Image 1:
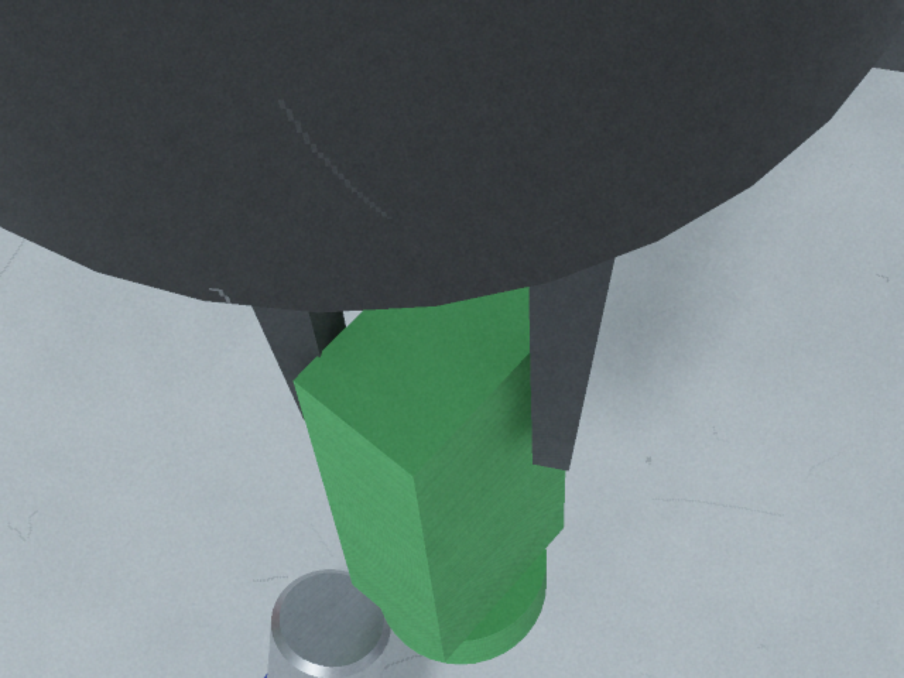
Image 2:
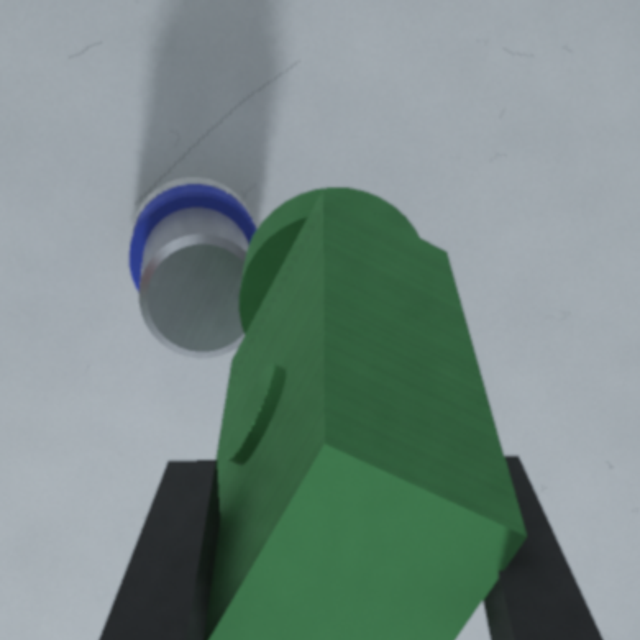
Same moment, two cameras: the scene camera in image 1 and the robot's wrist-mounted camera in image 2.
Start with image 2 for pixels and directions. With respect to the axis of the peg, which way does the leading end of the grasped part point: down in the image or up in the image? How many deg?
Up, 10 degrees
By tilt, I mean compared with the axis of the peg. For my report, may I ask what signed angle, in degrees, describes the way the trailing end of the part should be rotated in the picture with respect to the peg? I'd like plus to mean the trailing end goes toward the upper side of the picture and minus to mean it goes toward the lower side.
+10°
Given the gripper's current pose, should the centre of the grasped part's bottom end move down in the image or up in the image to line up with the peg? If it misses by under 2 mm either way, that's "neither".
Down
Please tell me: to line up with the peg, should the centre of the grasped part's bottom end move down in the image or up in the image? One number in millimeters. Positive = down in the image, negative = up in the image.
+5.1
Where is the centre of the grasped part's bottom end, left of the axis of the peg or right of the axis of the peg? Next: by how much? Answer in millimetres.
Right, 18.0 mm
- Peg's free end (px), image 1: (331, 619)
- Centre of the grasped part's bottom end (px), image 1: (461, 582)
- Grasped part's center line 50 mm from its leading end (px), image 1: (445, 448)
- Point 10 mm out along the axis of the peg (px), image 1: (335, 588)
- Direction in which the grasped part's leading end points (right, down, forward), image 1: [0.05, 0.46, 0.89]
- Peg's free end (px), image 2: (202, 298)
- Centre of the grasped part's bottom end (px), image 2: (336, 275)
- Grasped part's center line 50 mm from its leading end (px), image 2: (341, 449)
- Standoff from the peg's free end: 12.8 mm
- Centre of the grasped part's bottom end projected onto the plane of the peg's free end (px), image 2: (324, 261)
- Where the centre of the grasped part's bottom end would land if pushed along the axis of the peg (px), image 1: (452, 621)
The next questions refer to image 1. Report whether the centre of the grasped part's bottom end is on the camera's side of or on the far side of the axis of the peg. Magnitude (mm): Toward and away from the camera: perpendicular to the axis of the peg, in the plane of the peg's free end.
Far side, 3.4 mm
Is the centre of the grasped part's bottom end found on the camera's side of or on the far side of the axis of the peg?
Far side
